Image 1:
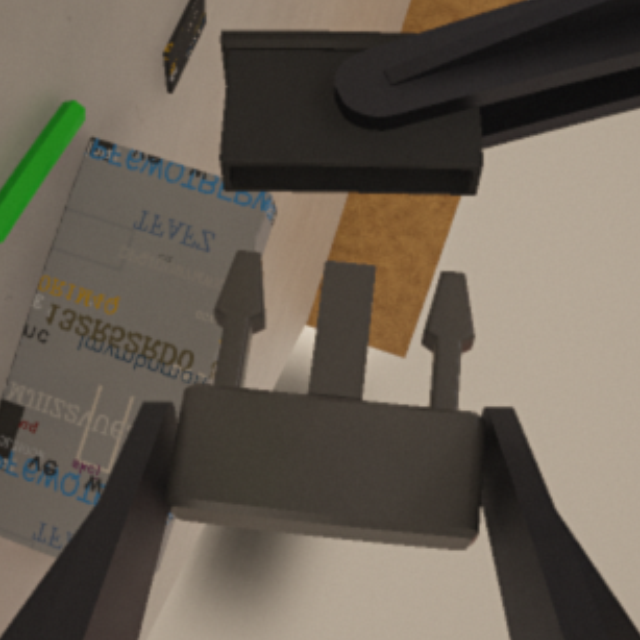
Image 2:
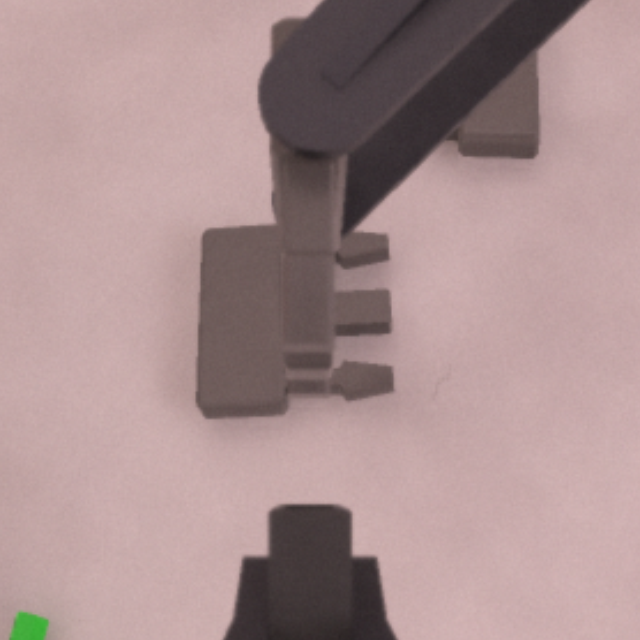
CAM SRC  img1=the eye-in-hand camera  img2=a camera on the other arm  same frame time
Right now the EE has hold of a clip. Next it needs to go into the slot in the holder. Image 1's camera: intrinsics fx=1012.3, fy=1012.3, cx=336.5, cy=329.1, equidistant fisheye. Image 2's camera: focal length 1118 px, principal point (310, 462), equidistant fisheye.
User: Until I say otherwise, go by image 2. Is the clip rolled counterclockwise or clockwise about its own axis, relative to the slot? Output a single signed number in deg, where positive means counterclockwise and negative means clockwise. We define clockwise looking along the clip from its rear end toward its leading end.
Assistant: 0
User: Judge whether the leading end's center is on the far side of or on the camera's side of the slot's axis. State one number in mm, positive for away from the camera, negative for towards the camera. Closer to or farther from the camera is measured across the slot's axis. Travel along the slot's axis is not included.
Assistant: 0.0
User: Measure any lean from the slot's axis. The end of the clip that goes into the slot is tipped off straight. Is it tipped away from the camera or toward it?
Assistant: toward
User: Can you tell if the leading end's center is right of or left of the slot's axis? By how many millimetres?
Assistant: 0.1 mm left
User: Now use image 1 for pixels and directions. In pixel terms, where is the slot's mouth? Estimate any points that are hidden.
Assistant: (351, 178)
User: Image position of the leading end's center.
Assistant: (350, 270)
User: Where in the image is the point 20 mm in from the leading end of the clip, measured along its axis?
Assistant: (335, 398)
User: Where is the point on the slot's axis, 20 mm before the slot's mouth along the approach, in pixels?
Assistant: (350, 294)
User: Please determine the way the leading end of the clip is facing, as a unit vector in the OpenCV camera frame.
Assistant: [0.11, -0.89, 0.44]
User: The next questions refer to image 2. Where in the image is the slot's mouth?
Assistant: (310, 506)
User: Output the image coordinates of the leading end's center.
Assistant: (308, 374)
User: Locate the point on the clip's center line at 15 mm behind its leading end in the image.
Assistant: (308, 257)
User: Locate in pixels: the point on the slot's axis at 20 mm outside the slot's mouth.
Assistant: (310, 343)
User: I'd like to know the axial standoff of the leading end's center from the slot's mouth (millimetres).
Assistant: 16.1
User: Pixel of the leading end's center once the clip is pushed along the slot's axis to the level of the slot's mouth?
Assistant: (308, 506)
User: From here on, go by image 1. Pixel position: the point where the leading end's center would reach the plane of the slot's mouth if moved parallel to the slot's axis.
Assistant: (350, 179)
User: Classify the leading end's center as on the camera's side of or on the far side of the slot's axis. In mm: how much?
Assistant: 0.1 mm to the far side
